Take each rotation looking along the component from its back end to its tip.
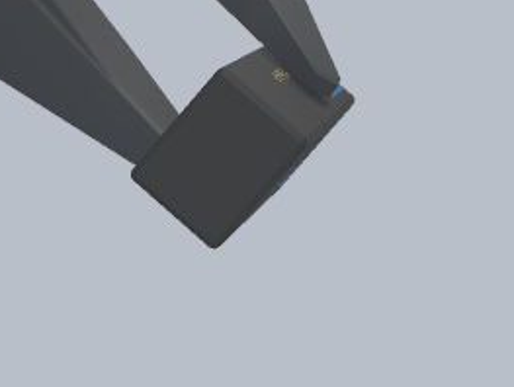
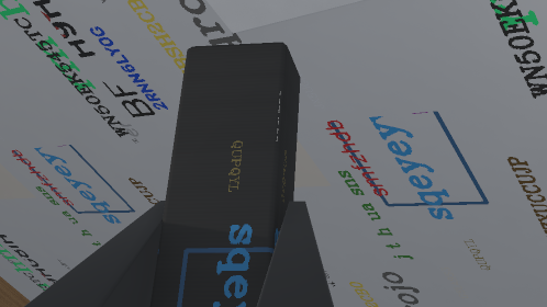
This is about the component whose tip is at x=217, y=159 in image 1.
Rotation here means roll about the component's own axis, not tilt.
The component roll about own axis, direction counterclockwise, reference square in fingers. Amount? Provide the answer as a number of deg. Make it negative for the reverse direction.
5
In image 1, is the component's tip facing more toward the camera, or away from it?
Toward
